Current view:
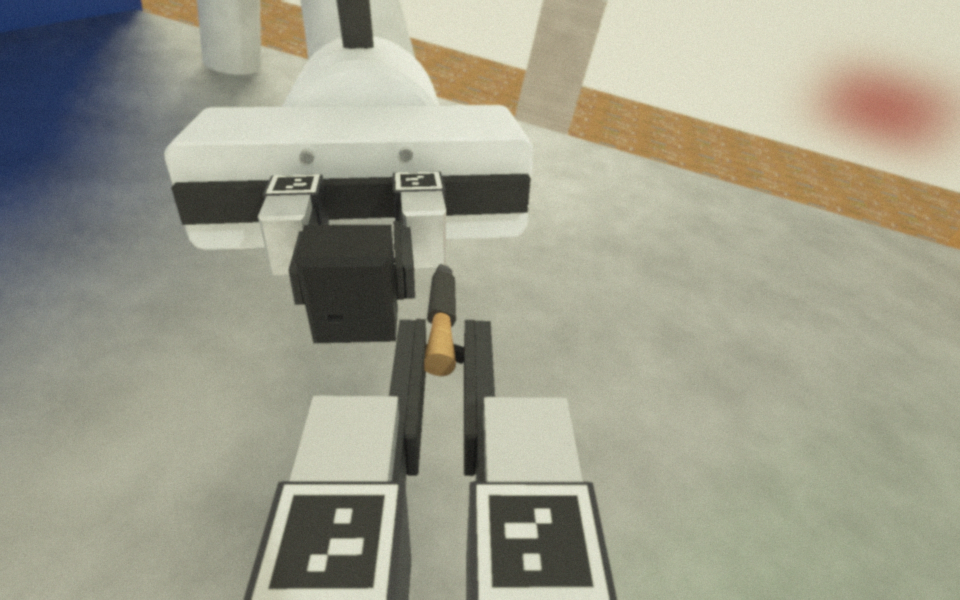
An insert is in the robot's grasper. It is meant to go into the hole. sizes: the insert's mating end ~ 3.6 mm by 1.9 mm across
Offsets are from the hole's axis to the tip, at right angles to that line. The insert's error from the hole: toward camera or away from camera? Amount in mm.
Toward camera, 21.1 mm.

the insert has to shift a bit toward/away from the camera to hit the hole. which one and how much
away, 21.1 mm

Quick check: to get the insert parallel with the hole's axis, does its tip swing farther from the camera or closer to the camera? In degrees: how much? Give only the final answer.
Closer, 1.5°

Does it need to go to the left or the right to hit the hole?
left

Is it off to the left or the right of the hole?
right

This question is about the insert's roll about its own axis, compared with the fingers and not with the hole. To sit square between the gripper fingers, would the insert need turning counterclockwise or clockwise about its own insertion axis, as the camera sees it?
Counterclockwise

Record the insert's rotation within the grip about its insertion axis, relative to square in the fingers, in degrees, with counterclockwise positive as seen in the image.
-23.0°

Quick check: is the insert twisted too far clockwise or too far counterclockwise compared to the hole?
clockwise

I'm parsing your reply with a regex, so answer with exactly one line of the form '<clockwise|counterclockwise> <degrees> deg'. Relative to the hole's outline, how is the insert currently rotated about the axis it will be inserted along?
clockwise 23.0 deg

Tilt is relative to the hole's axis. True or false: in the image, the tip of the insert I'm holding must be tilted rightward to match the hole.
False

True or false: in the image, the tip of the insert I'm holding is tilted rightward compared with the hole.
True

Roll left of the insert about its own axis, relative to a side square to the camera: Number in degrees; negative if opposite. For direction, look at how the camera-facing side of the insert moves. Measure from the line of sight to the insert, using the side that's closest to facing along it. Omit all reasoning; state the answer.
-20.6
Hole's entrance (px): (335, 318)
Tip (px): (444, 266)
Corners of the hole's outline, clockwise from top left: (326, 315), (342, 315), (344, 322), (328, 322)
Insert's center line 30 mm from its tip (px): (439, 353)
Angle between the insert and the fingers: 0.0°
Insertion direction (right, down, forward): [-0.08, -0.65, 0.76]
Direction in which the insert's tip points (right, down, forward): [-0.02, -0.62, 0.78]
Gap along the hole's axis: 1.7 mm
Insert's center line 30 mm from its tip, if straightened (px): (448, 357)
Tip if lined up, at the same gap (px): (334, 323)
